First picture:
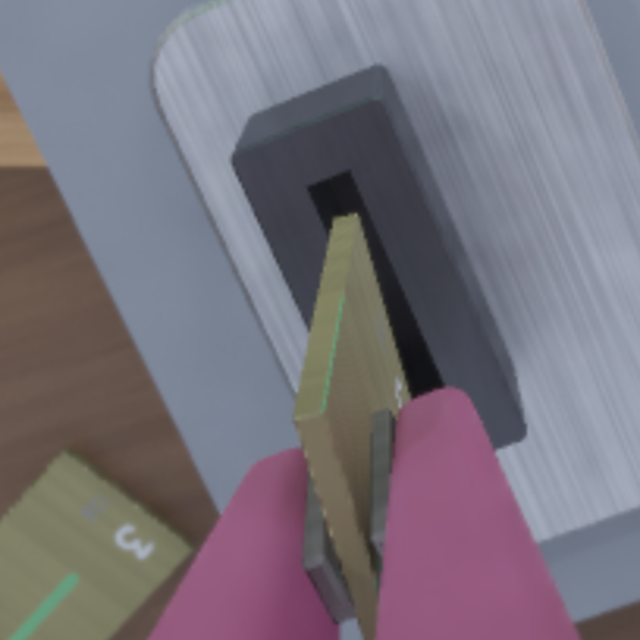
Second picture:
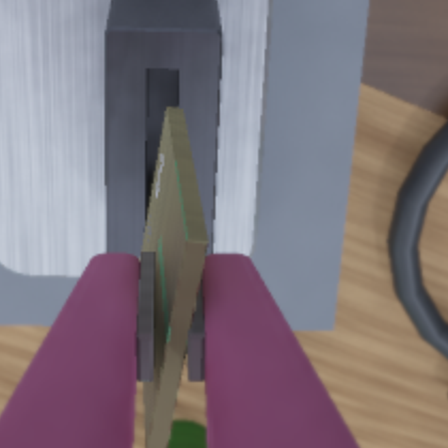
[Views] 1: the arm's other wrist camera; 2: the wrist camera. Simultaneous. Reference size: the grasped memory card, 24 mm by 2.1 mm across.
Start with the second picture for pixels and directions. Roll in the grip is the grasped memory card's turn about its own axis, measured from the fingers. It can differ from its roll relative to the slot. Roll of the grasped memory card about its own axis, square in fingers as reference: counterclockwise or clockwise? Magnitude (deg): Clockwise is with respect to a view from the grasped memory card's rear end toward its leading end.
Clockwise, 9°

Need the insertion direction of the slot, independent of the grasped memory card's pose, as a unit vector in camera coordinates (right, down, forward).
[0.00, -0.36, 0.93]

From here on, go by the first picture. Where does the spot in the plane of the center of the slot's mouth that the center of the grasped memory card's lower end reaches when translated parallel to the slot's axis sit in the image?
(382, 298)

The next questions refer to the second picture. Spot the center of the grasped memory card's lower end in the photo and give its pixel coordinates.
(159, 192)

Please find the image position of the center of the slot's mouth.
(161, 156)

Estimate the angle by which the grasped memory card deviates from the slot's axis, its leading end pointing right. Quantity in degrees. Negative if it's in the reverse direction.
-3

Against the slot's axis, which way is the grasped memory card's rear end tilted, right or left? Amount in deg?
Right, 3°

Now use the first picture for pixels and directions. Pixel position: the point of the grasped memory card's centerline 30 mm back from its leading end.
(359, 554)

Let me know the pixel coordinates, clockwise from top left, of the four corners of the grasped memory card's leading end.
(334, 217), (357, 212), (426, 451), (403, 455)

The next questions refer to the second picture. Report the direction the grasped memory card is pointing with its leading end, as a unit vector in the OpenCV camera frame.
[-0.06, -0.31, 0.95]

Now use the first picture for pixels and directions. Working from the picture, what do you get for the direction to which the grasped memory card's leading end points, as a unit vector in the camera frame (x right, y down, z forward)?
[0.06, -0.31, 0.95]

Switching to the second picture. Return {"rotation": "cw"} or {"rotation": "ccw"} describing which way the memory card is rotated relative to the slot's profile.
{"rotation": "cw"}

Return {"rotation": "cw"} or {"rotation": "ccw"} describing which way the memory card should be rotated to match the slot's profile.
{"rotation": "ccw"}

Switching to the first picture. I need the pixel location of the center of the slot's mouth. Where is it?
(382, 300)

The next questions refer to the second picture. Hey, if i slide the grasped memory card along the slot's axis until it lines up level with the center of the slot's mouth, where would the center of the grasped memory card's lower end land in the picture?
(160, 157)

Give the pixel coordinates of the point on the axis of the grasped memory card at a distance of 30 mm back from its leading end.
(174, 338)

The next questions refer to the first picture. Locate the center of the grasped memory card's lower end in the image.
(381, 338)

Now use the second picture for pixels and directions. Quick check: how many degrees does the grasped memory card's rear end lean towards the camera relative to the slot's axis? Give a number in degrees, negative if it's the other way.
+3

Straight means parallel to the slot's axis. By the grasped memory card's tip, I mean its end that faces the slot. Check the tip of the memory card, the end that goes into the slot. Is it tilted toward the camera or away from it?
Away from it

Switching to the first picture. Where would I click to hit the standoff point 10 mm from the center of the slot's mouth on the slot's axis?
(381, 344)

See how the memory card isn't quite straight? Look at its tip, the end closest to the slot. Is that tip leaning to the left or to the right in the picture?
Right
